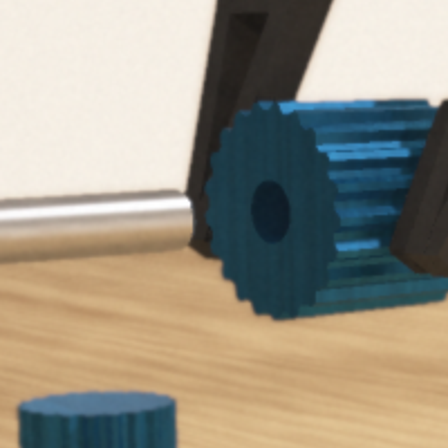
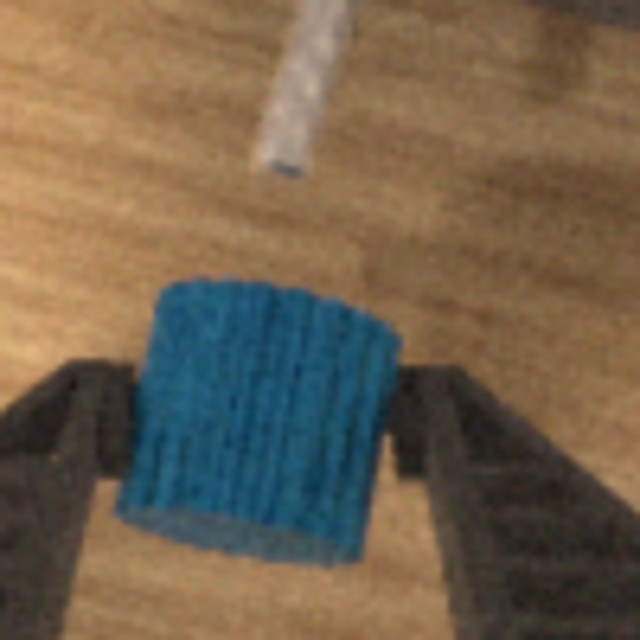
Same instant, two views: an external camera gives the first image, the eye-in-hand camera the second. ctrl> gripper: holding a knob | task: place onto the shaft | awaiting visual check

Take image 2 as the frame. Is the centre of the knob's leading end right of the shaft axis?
Yes
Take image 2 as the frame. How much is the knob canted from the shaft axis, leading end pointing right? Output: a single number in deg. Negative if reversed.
-5
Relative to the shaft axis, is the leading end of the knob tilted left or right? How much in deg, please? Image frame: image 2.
Left, 5°
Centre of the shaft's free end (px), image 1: [183, 219]
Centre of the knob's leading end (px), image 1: [270, 212]
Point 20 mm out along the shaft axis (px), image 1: [356, 207]
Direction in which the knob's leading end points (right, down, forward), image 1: [-0.71, 0.11, -0.69]
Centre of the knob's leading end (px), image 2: [279, 319]
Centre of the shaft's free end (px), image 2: [277, 181]
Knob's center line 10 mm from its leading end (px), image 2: [258, 429]
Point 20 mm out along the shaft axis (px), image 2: [214, 391]
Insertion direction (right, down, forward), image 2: [0.28, -0.94, 0.20]
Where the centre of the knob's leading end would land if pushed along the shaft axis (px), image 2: [317, 193]
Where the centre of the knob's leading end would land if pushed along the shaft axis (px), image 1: [163, 219]
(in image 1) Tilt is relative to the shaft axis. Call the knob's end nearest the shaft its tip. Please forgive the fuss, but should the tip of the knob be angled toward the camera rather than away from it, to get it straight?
No
